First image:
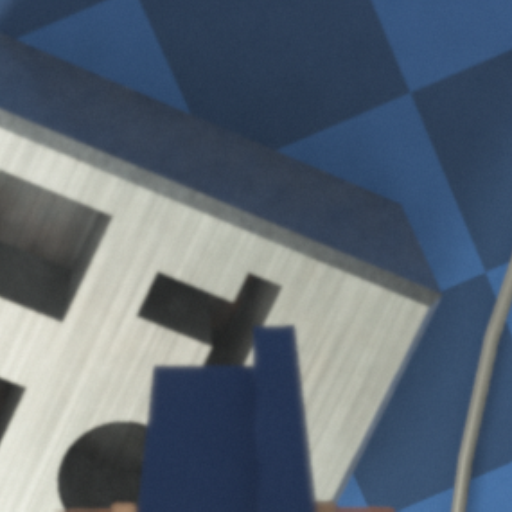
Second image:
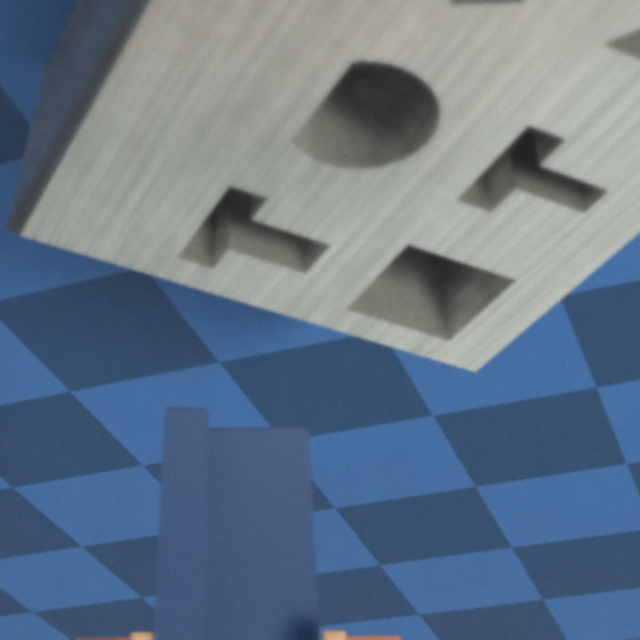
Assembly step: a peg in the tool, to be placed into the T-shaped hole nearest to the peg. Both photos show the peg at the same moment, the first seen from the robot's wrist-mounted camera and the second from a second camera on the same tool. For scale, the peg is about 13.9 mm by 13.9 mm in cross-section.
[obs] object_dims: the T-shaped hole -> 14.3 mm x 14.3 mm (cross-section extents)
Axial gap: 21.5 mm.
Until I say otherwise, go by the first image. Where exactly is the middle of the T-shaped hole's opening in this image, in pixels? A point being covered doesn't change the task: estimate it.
(202, 316)

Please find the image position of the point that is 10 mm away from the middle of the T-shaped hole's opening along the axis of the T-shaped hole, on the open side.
(204, 363)

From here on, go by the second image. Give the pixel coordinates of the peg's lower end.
(238, 439)

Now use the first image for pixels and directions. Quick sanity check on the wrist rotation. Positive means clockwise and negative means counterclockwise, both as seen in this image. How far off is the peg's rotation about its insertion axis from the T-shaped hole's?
-24.9°

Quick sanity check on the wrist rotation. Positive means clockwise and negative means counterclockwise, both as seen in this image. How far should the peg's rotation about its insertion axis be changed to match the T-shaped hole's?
24.9°

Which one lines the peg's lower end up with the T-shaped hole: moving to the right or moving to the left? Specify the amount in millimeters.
left, 2 mm

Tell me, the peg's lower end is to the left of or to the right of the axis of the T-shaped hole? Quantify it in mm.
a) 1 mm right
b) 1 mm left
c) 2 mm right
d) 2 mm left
c

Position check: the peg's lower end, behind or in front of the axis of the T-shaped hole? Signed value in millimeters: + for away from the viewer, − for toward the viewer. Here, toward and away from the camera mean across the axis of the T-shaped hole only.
-4

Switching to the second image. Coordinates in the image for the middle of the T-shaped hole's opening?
(260, 241)

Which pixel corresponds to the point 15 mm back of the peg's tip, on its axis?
(238, 597)

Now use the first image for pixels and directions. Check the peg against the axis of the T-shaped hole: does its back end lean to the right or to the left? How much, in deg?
left, 2.4°

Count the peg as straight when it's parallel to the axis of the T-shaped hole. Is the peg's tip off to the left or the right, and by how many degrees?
The right, 2.4°

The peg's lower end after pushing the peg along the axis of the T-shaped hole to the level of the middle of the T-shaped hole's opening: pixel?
(216, 285)

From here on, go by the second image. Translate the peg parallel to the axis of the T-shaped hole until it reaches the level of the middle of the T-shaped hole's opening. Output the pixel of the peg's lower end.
(246, 261)

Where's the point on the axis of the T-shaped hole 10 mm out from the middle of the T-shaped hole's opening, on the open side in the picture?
(258, 318)

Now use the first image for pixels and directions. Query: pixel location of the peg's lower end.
(224, 389)

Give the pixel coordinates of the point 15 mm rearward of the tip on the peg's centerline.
(224, 486)

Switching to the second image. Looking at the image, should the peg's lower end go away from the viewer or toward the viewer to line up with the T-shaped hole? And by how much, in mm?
toward, 4 mm

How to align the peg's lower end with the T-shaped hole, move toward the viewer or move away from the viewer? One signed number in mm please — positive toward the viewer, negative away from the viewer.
4
